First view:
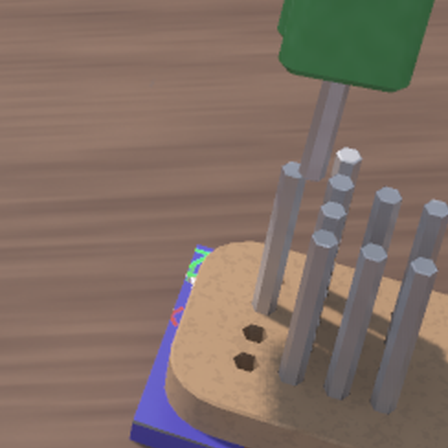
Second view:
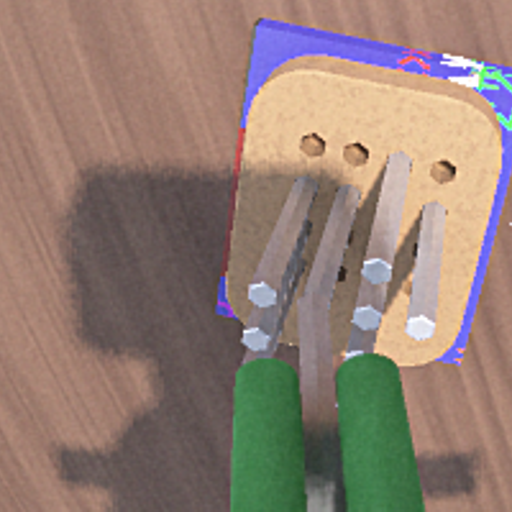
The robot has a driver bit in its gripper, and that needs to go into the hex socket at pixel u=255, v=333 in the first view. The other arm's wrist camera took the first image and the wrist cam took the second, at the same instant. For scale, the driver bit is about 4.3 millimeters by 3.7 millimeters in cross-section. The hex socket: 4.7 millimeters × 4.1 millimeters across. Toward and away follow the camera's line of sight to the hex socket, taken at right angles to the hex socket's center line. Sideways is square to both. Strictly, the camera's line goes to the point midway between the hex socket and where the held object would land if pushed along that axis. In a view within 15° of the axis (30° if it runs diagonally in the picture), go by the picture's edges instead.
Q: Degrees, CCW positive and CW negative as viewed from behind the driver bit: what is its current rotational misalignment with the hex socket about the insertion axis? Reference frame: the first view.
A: 11°
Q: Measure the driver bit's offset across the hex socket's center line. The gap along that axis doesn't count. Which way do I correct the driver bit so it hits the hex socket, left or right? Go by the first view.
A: left
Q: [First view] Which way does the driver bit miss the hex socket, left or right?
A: right
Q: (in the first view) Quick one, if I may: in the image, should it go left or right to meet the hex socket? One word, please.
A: left
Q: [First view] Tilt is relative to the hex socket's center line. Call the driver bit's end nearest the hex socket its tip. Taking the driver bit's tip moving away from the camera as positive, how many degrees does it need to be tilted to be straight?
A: 12°
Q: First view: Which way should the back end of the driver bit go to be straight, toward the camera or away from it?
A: Toward the camera, by 12°.
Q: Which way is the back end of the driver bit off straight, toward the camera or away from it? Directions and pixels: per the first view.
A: Away from the camera, by 12°.
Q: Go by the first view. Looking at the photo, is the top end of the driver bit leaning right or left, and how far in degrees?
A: Right, 2°
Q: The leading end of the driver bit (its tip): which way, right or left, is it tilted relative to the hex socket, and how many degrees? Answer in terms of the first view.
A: Left, 2°
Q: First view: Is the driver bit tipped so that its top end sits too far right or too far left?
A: right
